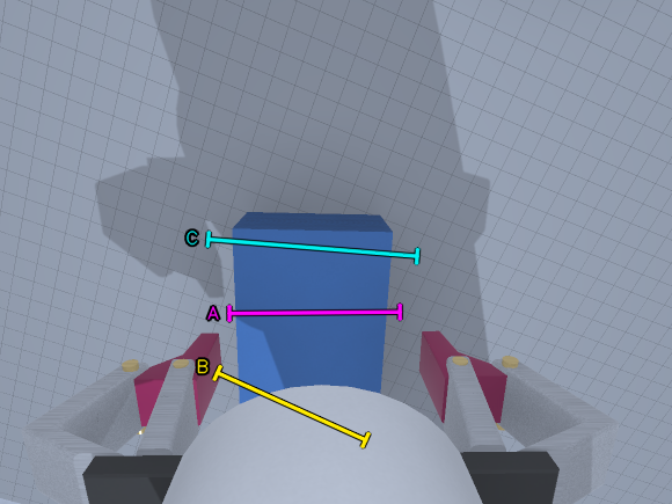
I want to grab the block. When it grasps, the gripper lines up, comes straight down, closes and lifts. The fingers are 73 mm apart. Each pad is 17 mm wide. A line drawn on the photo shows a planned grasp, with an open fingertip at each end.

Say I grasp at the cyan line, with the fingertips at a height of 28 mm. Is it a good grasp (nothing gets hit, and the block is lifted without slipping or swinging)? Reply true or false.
true
